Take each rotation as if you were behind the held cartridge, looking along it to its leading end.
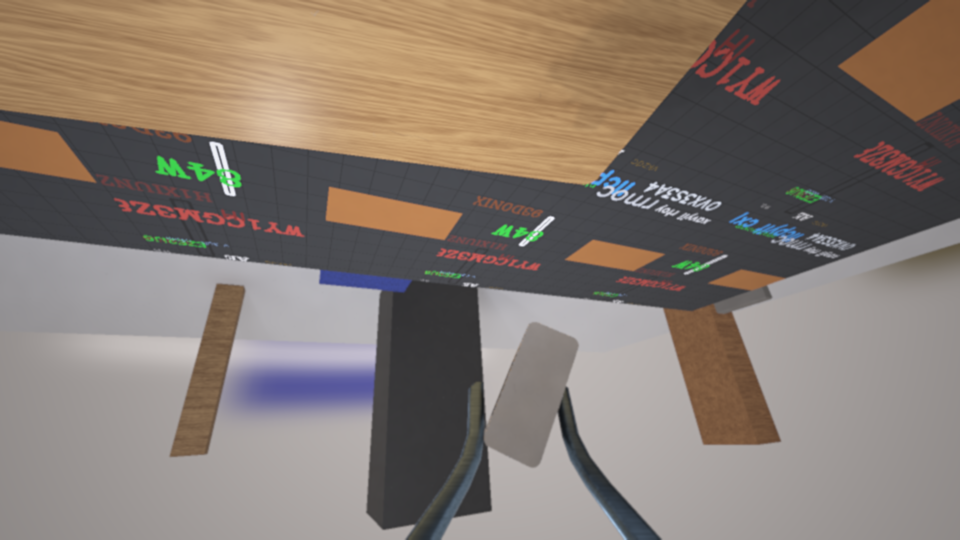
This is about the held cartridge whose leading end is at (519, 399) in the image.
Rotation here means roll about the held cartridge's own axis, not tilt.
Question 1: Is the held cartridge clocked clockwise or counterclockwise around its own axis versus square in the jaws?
Clockwise
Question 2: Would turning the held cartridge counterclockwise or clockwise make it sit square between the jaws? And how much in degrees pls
Counterclockwise, 24°
